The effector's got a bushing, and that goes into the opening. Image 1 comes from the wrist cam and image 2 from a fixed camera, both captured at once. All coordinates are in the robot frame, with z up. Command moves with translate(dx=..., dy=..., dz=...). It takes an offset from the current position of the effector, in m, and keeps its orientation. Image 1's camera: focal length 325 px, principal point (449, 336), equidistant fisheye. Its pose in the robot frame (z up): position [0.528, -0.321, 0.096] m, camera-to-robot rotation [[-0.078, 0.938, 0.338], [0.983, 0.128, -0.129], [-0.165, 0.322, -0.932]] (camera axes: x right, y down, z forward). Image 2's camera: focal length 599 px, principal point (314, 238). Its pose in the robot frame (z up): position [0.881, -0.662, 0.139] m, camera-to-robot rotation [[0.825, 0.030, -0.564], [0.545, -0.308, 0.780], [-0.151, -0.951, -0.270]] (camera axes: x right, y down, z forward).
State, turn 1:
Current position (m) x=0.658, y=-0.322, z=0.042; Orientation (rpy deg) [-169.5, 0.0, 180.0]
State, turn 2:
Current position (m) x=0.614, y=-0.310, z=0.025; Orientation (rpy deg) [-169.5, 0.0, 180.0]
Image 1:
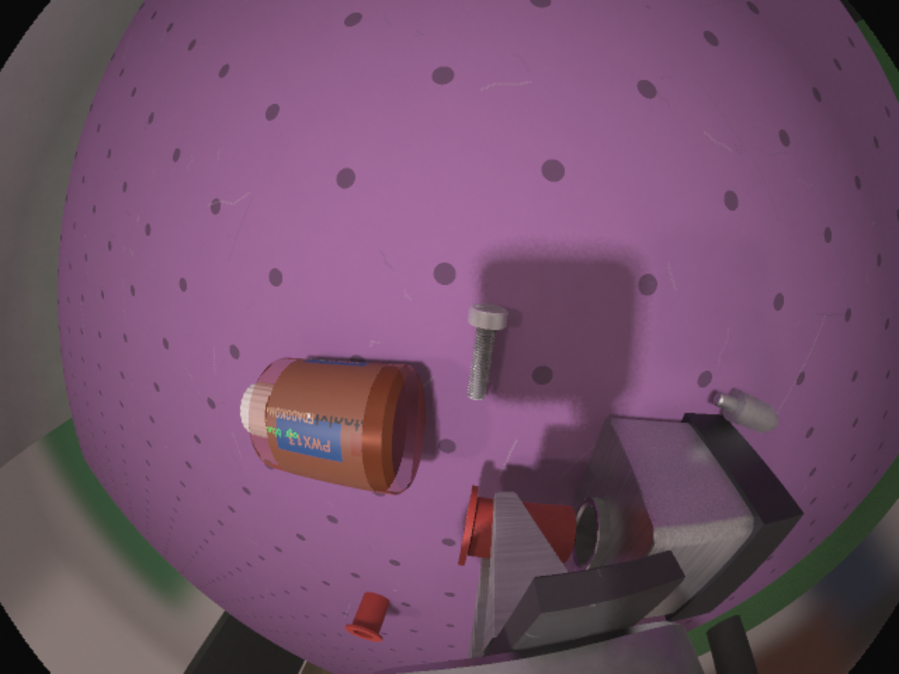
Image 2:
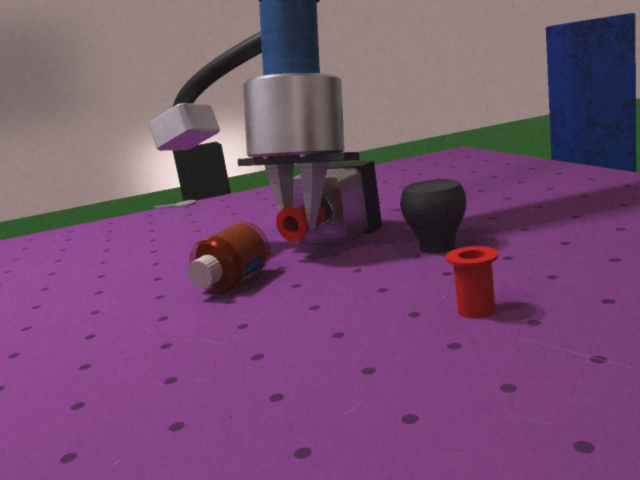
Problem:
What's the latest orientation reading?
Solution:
[-169.5, 0.0, 180.0]

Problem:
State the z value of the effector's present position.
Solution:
0.025 m
